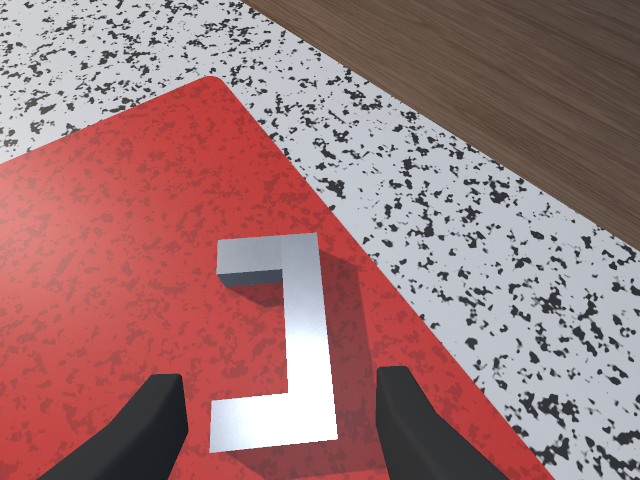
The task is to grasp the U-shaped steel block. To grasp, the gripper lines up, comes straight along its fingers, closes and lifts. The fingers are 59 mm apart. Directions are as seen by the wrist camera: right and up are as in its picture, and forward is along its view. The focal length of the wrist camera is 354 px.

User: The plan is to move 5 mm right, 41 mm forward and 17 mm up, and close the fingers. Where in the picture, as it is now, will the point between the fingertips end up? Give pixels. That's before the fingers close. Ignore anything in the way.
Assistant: (304, 318)

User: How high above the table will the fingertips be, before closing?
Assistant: 25 mm

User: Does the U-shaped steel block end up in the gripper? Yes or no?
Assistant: No
